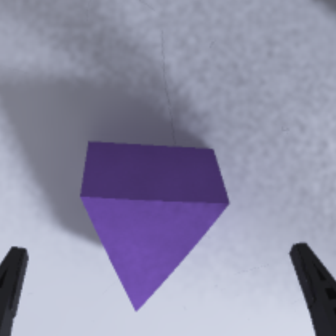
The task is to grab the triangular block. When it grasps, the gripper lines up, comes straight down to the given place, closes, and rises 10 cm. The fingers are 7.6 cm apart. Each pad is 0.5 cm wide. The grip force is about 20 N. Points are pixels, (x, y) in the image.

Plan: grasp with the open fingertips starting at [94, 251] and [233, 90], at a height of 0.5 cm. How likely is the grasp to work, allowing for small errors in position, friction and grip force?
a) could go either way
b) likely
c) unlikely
a
